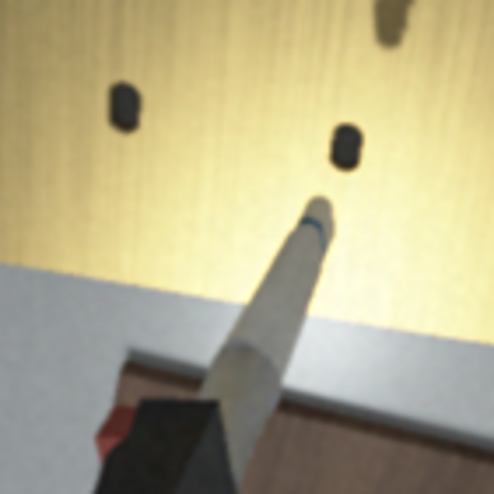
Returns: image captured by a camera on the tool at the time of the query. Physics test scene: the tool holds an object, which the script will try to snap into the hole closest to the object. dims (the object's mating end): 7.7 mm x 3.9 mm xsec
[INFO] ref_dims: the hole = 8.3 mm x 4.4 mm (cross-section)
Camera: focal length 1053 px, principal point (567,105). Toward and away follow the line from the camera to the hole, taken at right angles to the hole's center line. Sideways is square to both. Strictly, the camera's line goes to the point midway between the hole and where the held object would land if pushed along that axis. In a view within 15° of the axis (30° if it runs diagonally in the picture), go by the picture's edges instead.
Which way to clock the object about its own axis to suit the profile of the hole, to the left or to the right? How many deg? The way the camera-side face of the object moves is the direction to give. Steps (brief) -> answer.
Across its tip, its midline runs from (308,217) to (336,217)
Matched to the hole, that would run from (308,214) to (336,220)
So it's rolled about 12° to the left
Answer: right, 12°

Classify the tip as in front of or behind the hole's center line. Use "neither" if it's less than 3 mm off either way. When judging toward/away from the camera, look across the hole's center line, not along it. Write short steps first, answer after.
Tip at (322,217), hole at (346,148)
Gap along the axis ≈ 22.9 mm
Pushed straight in, it lands at (351,142)
Its miss has a component of 7.2 px toward the viewer
Scale that way ≈ 5.56 px/mm
Offset = 7.2 / 5.56 = 1.3 mm
Answer: neither

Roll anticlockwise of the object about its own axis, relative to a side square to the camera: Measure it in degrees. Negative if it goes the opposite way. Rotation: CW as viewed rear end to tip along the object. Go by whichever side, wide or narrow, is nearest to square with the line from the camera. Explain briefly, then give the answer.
Across its tip, its midline runs from (308,217) to (336,217)
Square to the camera, that would run from (309,212) to (335,223)
So it's rolled about 27° anticlockwise
Answer: 27
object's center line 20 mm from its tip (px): (282,302)
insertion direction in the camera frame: [-0.01, -0.42, 0.91]
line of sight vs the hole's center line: 29°
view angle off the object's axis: 34°
